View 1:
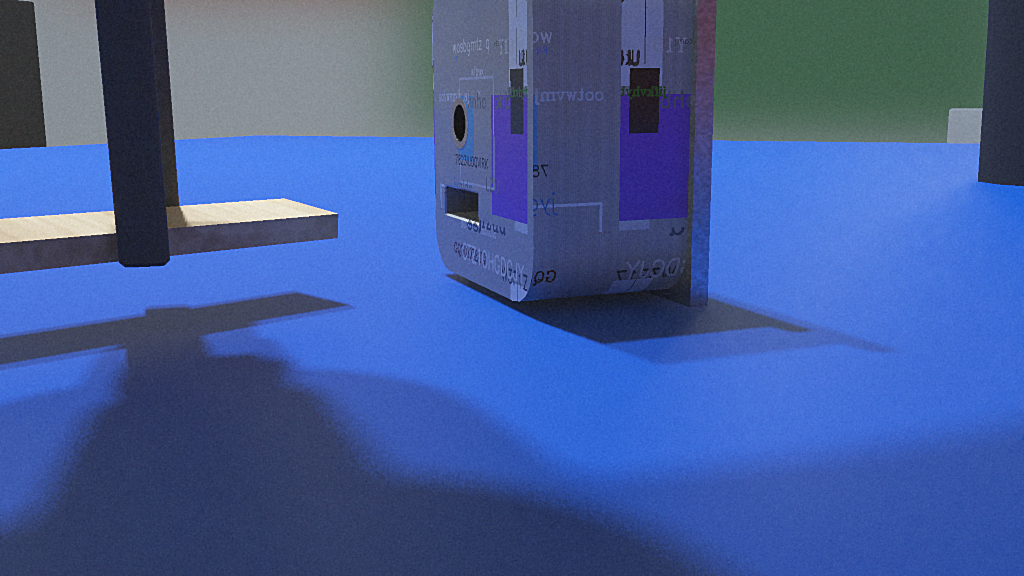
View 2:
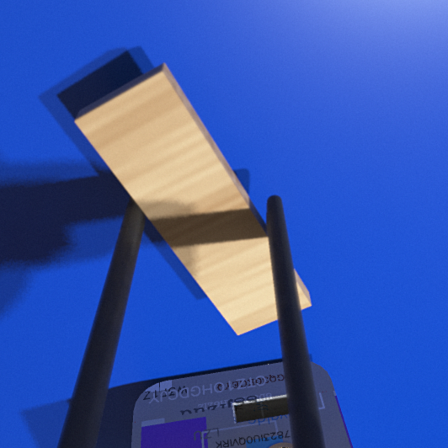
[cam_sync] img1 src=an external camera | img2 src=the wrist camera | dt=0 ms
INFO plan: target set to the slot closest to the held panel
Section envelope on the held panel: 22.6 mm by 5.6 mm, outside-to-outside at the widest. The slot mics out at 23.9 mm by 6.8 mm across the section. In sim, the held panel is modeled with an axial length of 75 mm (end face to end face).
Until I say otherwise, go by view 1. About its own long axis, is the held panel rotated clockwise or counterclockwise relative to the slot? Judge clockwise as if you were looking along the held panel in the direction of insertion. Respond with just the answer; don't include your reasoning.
Clockwise
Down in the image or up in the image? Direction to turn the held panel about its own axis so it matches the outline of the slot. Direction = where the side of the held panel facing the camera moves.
Up
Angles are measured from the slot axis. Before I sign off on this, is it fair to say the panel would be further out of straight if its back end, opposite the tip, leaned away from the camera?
No
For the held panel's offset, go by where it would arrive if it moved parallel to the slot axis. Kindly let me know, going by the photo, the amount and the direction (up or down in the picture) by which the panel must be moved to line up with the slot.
Up, 1.6 mm
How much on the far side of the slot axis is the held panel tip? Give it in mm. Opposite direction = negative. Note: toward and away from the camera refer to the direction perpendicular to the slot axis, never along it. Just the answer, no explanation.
3.9
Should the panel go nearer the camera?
Yes
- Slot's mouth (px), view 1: (460, 203)
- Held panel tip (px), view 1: (310, 217)
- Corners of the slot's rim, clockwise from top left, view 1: (444, 185), (477, 193), (478, 223), (445, 212)
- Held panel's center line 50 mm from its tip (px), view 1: (93, 236)
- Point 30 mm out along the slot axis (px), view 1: (337, 209)
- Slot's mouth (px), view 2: (273, 406)
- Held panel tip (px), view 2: (273, 314)
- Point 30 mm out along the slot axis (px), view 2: (263, 335)
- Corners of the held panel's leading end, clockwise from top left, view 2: (237, 321), (309, 292), (311, 306), (238, 335)
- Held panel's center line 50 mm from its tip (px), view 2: (179, 179)
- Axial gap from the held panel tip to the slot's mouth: 35.4 mm
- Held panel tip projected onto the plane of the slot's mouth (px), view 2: (283, 399)
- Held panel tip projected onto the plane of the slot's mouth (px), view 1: (455, 210)
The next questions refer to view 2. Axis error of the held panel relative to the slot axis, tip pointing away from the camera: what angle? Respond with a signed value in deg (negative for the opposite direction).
2
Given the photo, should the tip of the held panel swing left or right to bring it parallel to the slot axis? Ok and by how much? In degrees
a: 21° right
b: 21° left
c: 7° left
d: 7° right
b
